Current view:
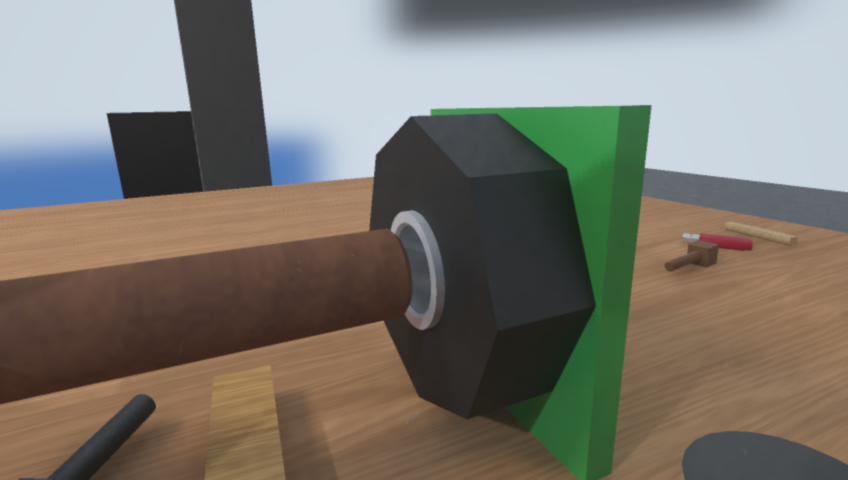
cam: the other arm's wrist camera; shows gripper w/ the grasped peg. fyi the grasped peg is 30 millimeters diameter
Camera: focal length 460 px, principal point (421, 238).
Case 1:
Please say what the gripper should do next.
It's lined up and straight, so guide it straight in.
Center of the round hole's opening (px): (410, 270)
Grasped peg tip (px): (397, 271)
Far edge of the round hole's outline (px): (395, 273)
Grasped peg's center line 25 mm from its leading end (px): (323, 284)
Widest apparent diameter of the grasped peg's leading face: 77 px
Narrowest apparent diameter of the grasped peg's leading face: 26 px
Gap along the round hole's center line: 4.8 mm
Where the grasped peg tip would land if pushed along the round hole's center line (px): (410, 269)
